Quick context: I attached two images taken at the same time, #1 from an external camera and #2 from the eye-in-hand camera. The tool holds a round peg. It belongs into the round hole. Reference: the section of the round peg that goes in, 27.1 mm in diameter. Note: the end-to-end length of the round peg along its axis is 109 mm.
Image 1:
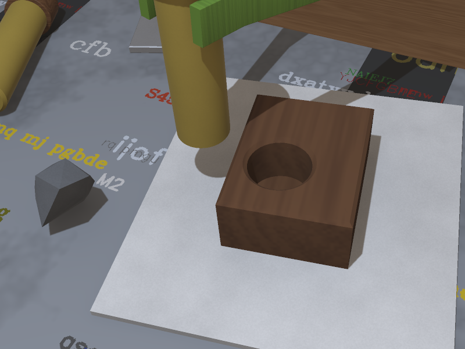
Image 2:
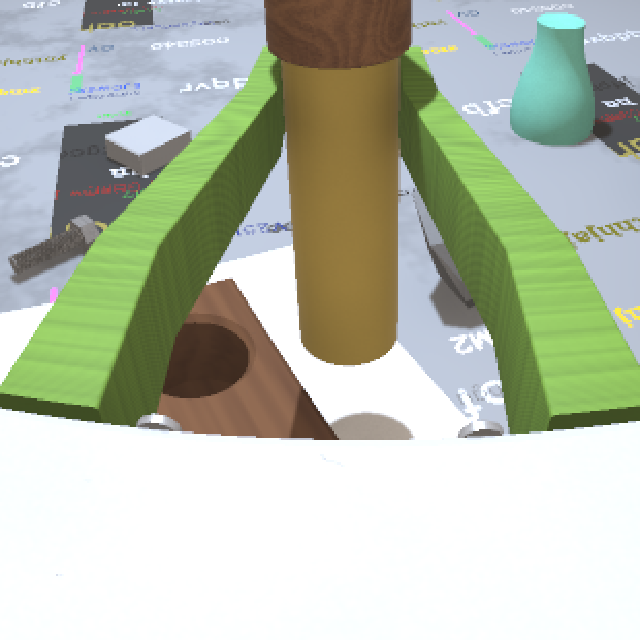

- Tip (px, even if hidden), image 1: (203, 131)
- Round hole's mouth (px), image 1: (279, 162)
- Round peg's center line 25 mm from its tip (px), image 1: (199, 94)
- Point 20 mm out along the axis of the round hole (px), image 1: (278, 132)
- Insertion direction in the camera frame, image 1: [0.07, 0.68, 0.73]
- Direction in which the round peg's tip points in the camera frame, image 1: [0.06, 0.67, 0.74]
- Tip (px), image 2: (349, 338)
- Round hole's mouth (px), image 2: (192, 353)
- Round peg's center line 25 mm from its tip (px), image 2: (346, 269)
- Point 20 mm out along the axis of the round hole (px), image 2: (183, 299)
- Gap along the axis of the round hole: 0.0 cm
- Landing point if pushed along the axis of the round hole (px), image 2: (349, 339)
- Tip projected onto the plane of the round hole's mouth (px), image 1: (203, 132)
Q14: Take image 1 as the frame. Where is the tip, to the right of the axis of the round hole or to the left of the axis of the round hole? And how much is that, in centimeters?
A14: 3.6 cm left
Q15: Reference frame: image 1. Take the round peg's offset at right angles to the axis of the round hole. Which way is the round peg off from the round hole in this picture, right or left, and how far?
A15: Left, 36 mm
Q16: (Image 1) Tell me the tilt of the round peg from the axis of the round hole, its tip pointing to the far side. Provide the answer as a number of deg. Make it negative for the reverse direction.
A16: 1.2
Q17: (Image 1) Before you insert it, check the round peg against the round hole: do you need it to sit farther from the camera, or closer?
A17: Closer
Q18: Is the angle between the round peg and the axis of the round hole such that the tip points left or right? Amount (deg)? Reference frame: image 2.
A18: 1.0 degrees right
